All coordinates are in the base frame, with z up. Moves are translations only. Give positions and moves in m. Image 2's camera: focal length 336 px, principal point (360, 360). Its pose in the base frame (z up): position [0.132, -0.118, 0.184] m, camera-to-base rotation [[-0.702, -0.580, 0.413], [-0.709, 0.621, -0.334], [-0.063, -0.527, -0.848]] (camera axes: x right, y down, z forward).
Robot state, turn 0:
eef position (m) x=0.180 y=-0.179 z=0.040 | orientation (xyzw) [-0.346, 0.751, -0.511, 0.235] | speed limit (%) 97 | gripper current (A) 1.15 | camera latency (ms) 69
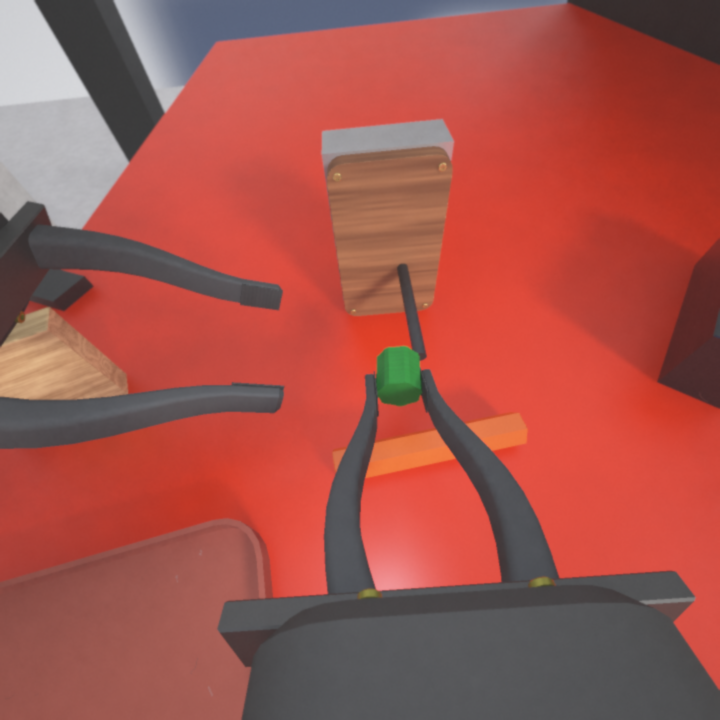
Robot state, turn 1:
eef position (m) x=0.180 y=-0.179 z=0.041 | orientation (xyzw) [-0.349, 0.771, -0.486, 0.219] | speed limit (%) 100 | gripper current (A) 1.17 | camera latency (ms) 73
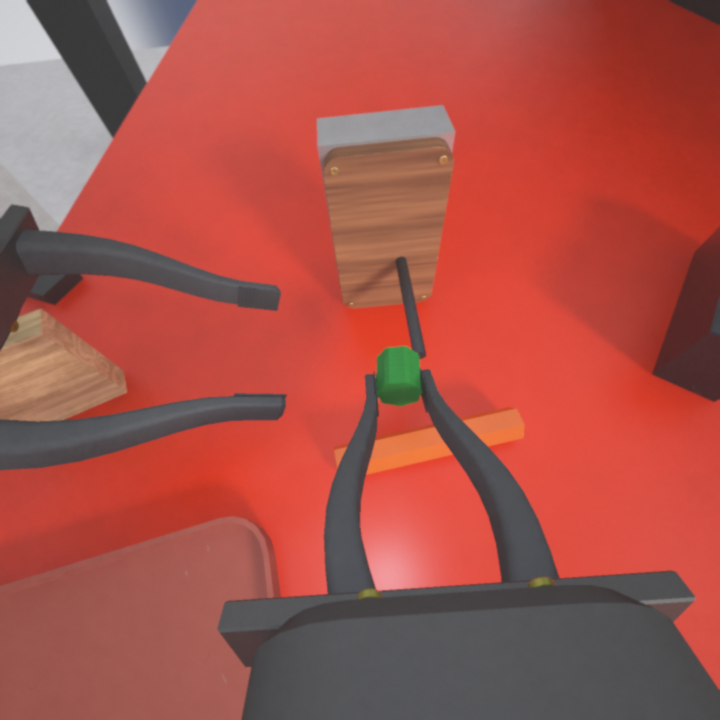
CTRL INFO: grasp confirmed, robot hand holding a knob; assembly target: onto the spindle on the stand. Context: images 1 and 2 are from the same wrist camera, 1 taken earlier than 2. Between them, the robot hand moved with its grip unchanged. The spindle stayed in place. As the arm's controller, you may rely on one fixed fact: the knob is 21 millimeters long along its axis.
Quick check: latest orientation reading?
[-0.349, 0.771, -0.486, 0.219]
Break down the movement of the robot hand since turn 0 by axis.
x=0.000 y=0.000 z=0.001
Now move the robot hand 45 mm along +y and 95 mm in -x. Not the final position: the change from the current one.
x=-0.095 y=0.045 z=0.000
